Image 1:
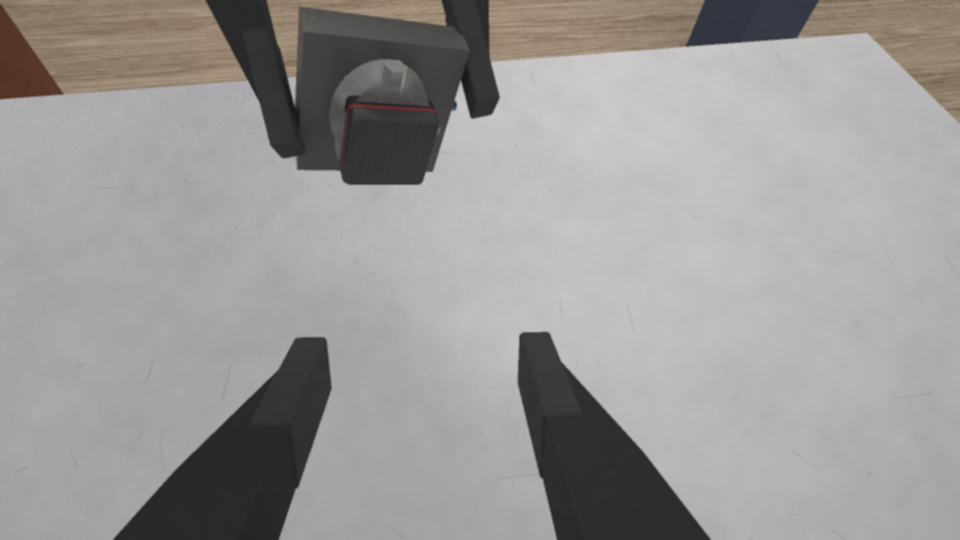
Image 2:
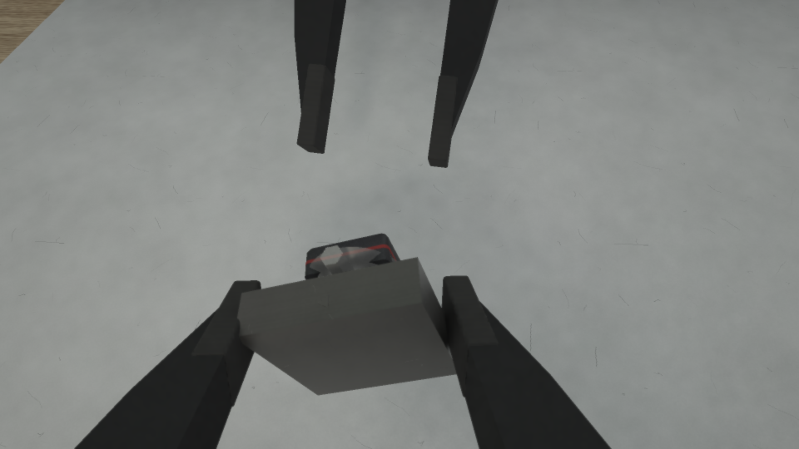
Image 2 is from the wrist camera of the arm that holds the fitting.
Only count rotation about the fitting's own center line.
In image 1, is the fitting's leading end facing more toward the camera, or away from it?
toward
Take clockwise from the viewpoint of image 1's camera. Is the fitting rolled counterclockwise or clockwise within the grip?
clockwise
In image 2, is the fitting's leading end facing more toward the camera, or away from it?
away
